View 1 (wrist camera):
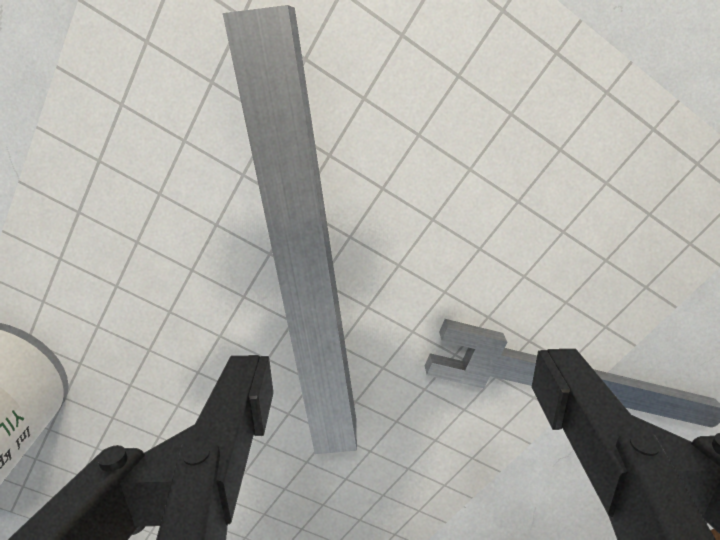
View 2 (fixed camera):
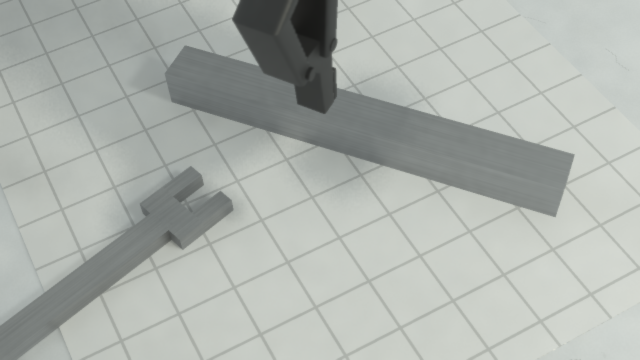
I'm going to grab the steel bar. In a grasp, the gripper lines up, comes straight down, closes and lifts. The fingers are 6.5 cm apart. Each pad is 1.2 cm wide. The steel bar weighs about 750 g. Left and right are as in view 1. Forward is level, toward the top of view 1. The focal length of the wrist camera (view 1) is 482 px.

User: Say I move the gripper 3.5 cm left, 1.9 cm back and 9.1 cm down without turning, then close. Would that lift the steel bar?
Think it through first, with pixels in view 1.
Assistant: Open fingertips: [228, 276] and [377, 273]
Their height above the table: 1.7 cm
Way in: clear.
The fingers overlap it by 0.4 cm from their tips.
Width at the pads: 2.2 cm
Once gripped, the pads press on it about 5° from head-on.
Weight: about 750 g
Center of mass: [306, 268], 0.1 cm horizontally from the middle of where it's gripped
The pads can hold that.
Answer: Yes.
